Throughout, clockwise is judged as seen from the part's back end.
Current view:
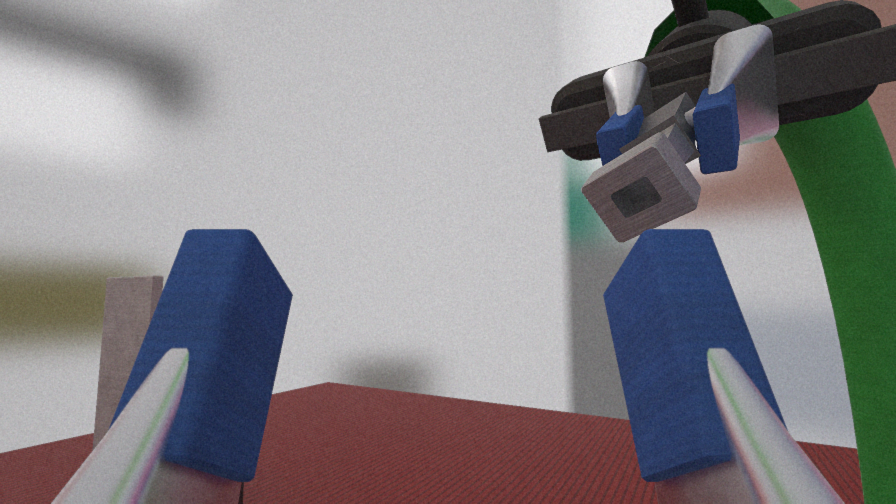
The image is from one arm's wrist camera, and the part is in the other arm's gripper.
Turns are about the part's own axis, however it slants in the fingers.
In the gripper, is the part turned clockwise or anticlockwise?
Clockwise
